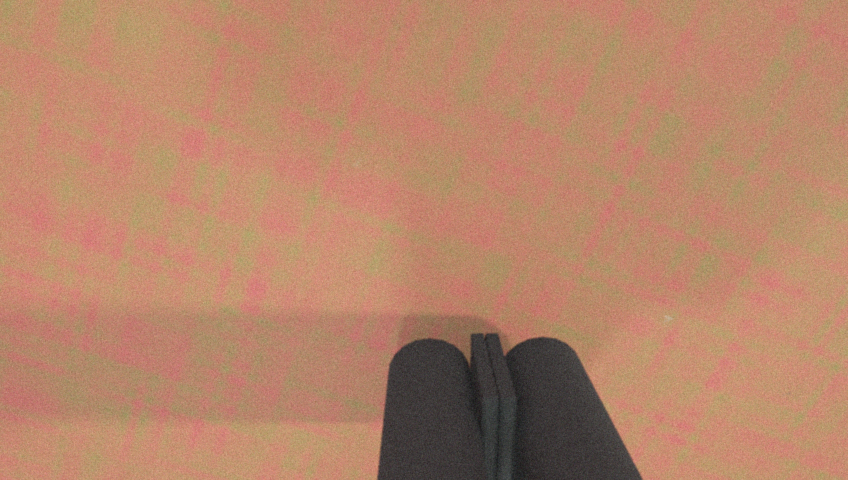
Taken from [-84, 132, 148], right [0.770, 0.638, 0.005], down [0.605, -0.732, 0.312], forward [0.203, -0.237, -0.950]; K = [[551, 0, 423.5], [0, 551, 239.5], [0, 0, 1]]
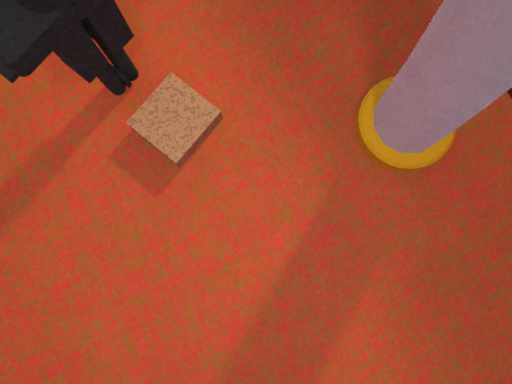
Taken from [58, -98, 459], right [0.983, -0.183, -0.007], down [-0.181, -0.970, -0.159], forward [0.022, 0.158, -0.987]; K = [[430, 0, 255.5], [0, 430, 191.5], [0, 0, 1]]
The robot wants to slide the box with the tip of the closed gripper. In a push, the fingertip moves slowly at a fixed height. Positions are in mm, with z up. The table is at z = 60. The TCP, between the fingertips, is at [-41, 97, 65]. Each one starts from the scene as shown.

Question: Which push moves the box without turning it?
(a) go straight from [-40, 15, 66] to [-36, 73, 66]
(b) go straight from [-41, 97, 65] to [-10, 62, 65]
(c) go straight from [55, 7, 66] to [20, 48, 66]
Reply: (b)
